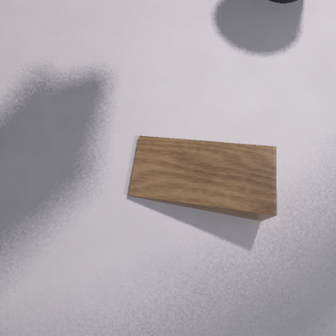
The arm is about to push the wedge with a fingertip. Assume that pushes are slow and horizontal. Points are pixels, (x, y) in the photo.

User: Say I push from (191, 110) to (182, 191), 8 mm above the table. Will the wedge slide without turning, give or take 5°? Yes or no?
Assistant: No
